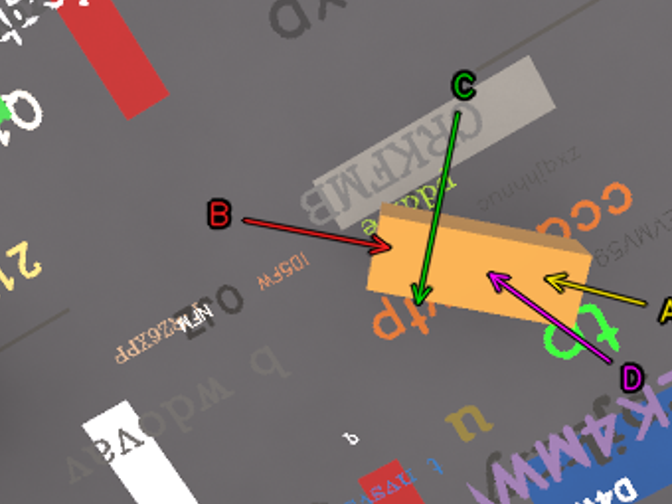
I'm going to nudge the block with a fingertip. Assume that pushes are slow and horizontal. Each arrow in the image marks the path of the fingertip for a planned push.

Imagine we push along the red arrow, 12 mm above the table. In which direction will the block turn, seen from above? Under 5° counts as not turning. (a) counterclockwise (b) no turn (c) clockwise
b
